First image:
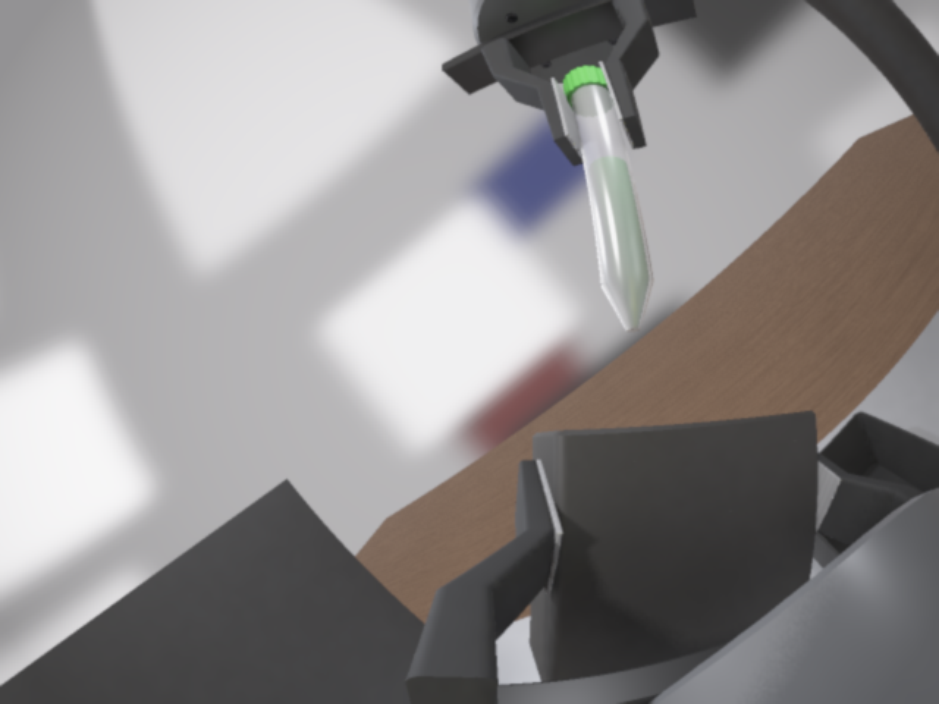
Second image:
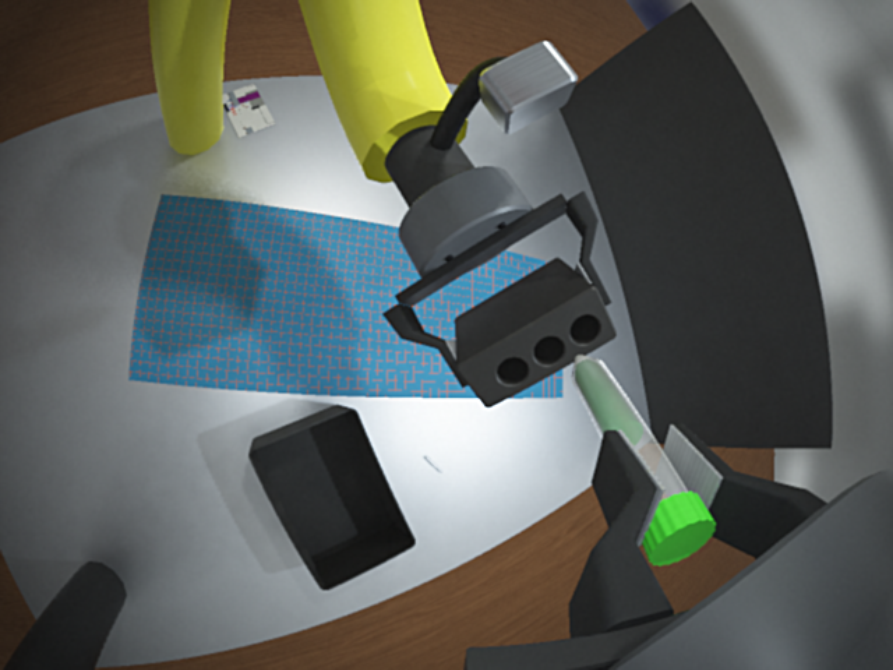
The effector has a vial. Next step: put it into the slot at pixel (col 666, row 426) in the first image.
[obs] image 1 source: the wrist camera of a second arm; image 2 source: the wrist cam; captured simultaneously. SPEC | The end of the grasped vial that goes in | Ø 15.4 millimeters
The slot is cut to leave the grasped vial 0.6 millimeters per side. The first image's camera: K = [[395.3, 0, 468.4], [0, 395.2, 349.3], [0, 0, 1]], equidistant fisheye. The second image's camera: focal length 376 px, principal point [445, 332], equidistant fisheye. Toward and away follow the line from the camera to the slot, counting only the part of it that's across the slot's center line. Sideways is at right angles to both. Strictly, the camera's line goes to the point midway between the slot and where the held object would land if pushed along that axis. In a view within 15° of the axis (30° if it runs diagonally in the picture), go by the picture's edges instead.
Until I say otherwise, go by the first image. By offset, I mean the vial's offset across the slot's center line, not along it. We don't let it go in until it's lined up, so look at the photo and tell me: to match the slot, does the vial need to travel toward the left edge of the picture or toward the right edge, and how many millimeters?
Toward the right edge, 7.4 mm
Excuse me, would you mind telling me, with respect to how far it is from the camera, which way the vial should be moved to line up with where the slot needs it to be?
Farther from the camera
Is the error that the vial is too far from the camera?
No
